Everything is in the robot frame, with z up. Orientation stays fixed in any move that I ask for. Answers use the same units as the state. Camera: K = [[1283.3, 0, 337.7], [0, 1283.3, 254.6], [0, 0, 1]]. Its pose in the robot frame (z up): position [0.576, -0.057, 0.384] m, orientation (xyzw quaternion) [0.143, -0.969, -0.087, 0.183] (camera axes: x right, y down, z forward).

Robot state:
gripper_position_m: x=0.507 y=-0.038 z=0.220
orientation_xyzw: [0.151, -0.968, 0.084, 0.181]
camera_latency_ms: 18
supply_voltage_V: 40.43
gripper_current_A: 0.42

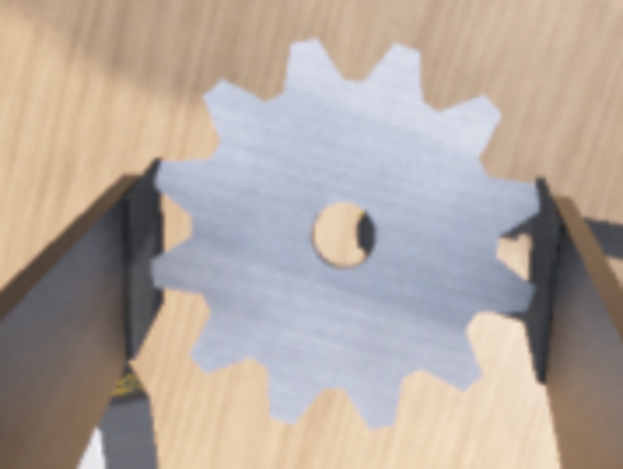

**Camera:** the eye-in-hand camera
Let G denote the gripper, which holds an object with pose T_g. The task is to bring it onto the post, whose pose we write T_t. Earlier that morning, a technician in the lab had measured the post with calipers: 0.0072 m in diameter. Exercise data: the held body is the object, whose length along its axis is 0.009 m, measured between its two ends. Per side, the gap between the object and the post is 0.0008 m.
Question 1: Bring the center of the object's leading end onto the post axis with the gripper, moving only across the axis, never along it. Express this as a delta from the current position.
x=-0.004 y=-0.001 z=0.002
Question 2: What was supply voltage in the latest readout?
40.43 V
